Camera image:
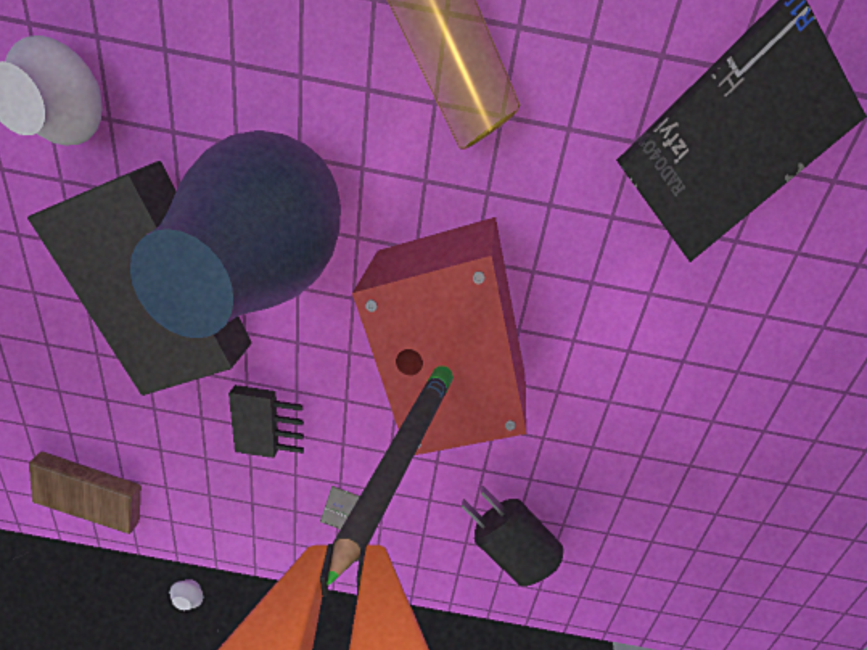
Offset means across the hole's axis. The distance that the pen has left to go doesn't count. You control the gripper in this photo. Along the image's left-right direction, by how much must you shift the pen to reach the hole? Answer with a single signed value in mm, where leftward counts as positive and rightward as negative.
+13 mm
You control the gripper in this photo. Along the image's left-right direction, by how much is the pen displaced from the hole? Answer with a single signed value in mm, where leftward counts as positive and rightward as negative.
-13 mm
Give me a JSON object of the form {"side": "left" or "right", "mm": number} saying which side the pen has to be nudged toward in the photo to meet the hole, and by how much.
{"side": "left", "mm": 13}
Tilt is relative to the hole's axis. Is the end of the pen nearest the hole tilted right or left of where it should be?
right
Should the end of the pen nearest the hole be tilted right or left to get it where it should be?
left
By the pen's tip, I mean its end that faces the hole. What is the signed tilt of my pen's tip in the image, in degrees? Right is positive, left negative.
7.8°
